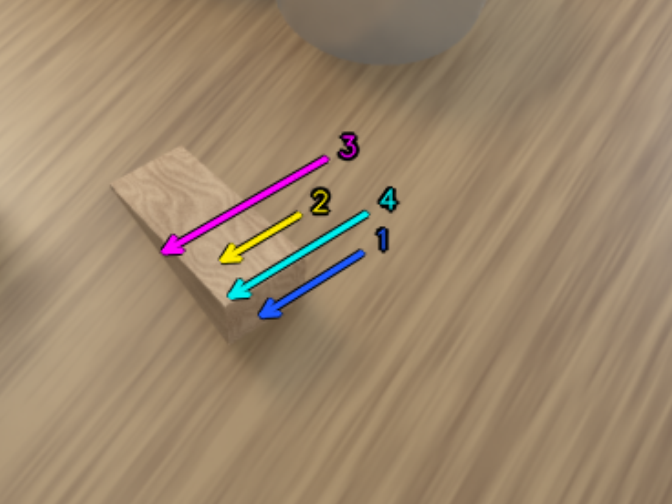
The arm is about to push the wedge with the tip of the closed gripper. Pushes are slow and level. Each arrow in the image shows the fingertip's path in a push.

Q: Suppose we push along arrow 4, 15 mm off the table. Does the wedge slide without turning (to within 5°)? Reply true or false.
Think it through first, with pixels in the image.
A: The push goes from (365, 214) to (231, 295).
In the image, it goes mostly left.
The center of mass is at (219, 248). Projected to the push's height, it's at (218, 244).
The push's line passes below the center of mass.
Pushing left, below the center of mass, turns it clockwise.
Answer: false
